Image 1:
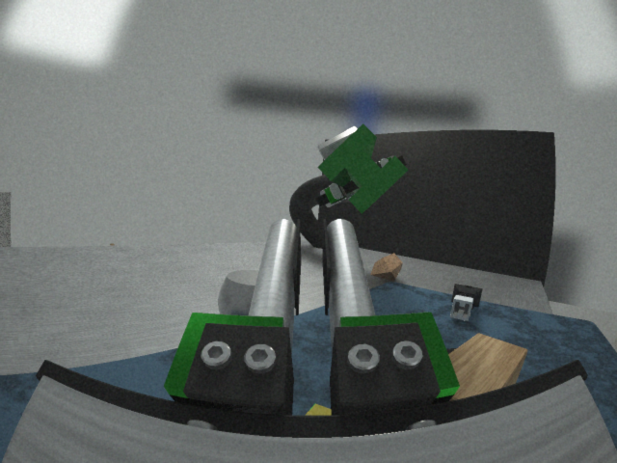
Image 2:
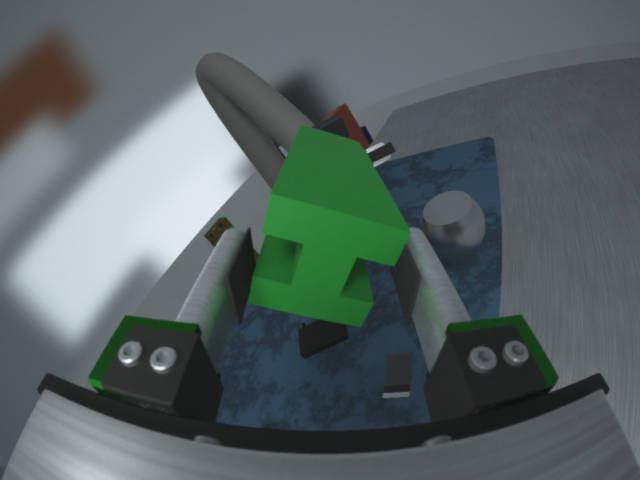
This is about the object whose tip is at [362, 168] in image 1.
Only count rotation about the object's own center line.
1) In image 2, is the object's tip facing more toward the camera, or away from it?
away
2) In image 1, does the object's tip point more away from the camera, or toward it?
toward
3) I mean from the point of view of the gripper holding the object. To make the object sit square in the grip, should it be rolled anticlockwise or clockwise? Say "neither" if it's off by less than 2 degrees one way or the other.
anticlockwise
